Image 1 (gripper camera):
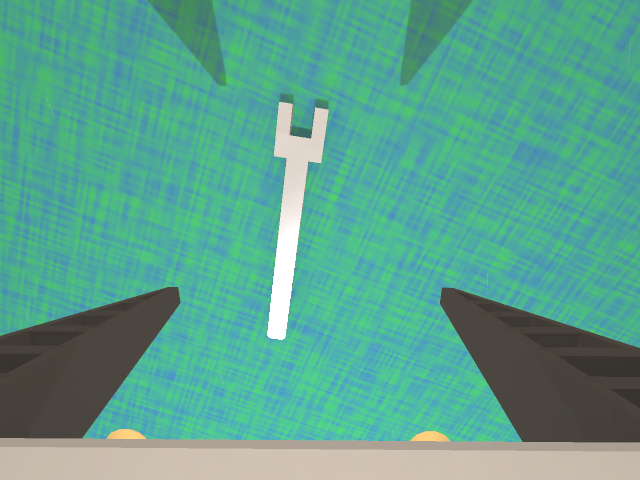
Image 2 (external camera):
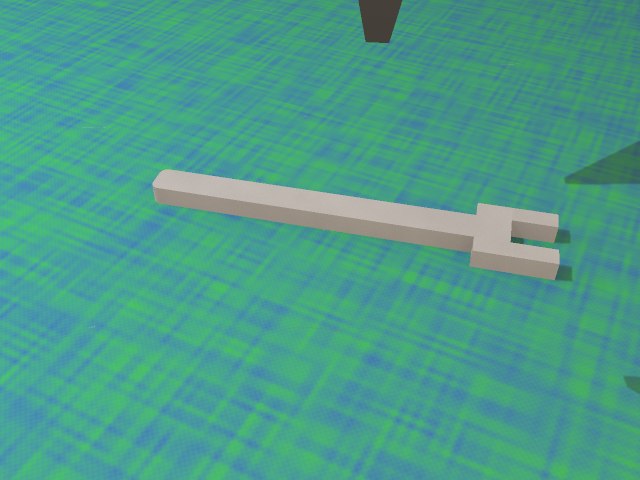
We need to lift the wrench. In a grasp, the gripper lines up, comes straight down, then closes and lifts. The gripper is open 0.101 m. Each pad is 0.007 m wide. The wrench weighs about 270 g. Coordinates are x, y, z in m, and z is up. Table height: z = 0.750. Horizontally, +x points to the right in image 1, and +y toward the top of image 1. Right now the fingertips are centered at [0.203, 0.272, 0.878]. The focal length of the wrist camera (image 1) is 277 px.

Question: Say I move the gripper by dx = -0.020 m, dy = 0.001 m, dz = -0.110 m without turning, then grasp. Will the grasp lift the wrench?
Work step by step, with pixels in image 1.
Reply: Open fingertips: [224, 227] and [355, 227]
Their height above the table: 0.019 m
Way in: clear.
Between the pads: nothing. They close 0.009 m short of it.
Answer: No.

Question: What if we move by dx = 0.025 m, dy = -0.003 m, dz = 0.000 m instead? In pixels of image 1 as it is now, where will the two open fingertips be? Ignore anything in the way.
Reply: [243, 301] and [503, 302]

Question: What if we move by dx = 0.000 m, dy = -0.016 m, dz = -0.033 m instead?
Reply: [215, 293] and [410, 293]

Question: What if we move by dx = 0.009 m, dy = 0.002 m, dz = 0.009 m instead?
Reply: [192, 302] and [477, 302]

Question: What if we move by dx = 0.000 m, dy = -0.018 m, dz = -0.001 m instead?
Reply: [186, 333] and [434, 334]
